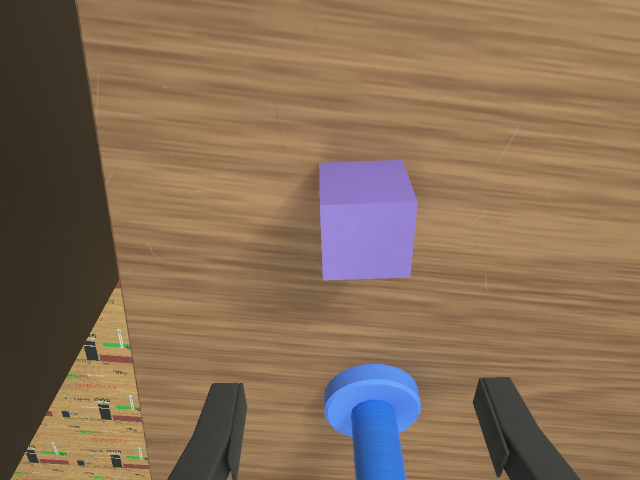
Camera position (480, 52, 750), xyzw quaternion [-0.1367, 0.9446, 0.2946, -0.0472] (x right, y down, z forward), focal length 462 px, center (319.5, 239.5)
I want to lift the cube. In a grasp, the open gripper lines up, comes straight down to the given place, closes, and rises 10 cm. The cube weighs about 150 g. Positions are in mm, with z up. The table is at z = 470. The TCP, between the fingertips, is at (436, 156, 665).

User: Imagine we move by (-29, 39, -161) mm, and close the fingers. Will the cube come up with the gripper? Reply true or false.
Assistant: true

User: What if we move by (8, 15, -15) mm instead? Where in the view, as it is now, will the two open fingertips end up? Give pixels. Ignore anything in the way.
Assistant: (218, 380) and (420, 376)

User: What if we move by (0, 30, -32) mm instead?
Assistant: (240, 372) and (415, 369)
